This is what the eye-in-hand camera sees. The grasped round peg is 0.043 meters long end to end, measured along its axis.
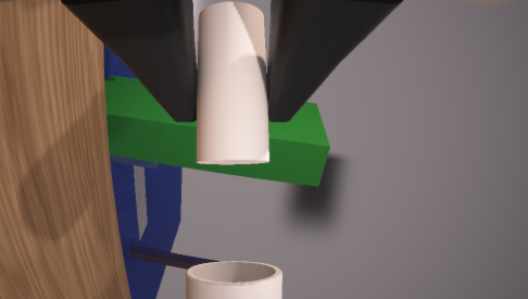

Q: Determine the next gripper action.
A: Move the grasped round peg 4.6 mm towards the camera. Then push it straight in.
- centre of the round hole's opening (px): (233, 271)
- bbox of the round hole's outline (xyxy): [192, 262, 275, 282]
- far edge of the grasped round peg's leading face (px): (232, 164)
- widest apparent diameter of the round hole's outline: 84 px
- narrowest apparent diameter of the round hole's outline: 20 px
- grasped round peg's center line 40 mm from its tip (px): (231, 27)
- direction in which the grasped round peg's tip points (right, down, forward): [0.01, 0.98, -0.18]
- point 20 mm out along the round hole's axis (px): (233, 195)
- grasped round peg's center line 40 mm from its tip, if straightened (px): (232, 28)
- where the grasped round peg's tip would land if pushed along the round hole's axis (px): (233, 267)
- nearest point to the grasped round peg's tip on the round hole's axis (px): (233, 161)
